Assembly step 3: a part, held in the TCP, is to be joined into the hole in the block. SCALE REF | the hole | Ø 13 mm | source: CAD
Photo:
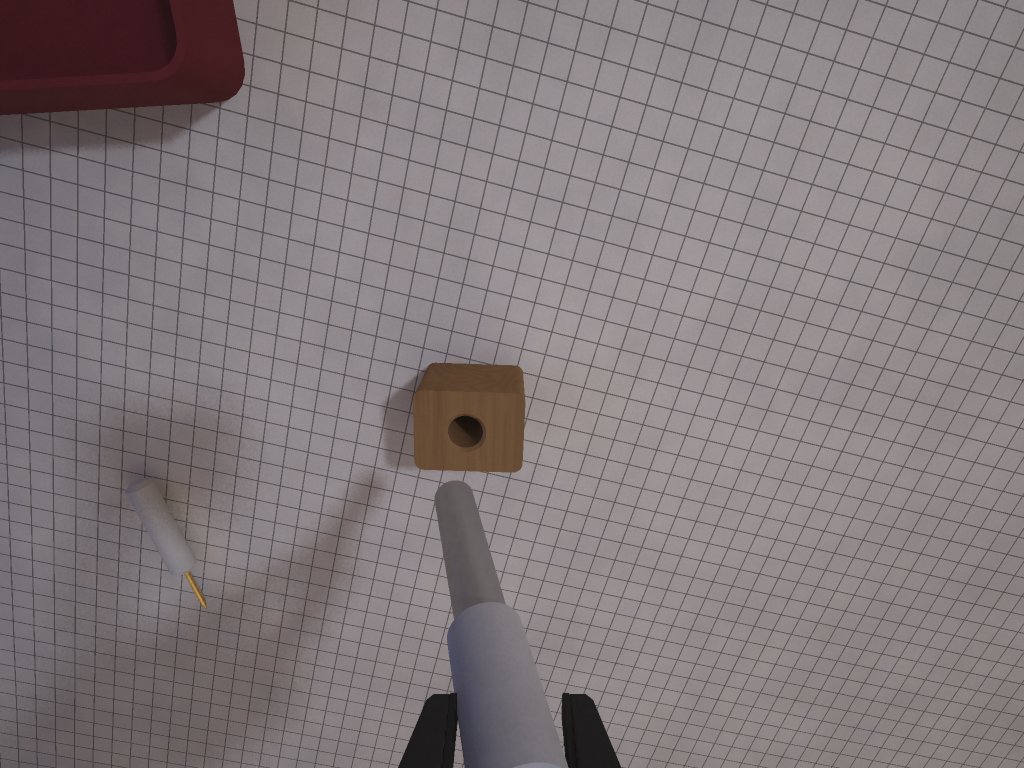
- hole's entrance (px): (465, 433)
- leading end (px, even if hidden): (453, 494)
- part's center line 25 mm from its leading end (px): (465, 545)
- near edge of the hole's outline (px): (468, 417)
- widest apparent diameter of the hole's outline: 35 px
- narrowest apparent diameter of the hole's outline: 32 px
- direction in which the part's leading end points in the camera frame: [-0.21, -0.32, 0.92]
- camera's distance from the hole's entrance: 20.2 cm
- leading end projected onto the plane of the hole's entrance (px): (464, 433)
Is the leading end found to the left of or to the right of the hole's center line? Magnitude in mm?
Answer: left, 0.1 mm
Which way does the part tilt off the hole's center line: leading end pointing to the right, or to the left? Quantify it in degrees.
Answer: left, 12°
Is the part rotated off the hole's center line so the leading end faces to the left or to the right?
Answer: left
